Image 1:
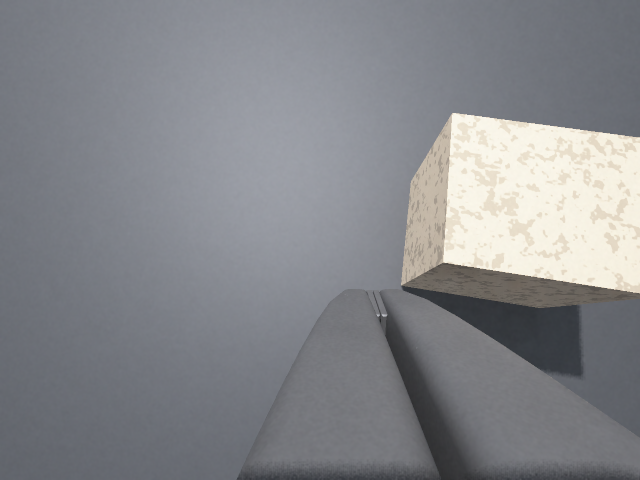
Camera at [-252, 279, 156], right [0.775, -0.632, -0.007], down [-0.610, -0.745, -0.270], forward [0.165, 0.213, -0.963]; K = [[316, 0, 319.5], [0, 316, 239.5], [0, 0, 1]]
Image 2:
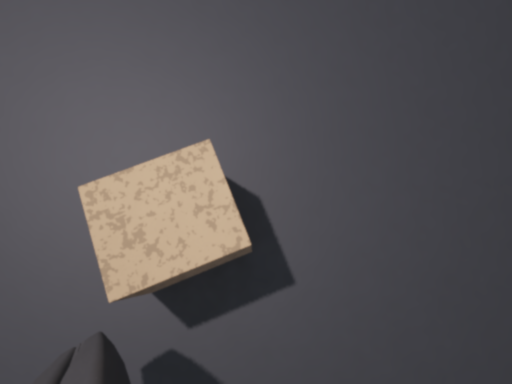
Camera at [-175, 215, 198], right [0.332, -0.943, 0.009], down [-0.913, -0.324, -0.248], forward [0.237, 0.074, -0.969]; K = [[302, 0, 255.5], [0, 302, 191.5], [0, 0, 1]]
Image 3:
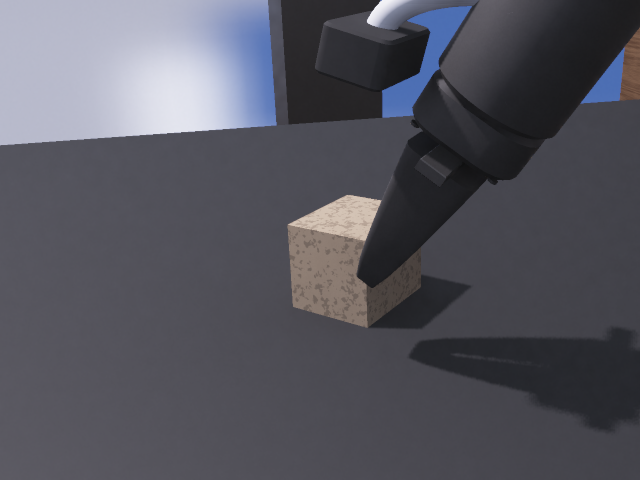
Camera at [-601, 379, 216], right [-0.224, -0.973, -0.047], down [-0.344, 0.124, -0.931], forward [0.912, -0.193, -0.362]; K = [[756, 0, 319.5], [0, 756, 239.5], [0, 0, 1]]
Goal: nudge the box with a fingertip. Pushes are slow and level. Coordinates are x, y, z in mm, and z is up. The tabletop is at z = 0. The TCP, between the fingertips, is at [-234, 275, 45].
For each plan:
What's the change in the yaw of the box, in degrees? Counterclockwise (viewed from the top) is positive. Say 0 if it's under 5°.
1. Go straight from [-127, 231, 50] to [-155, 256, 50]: 0
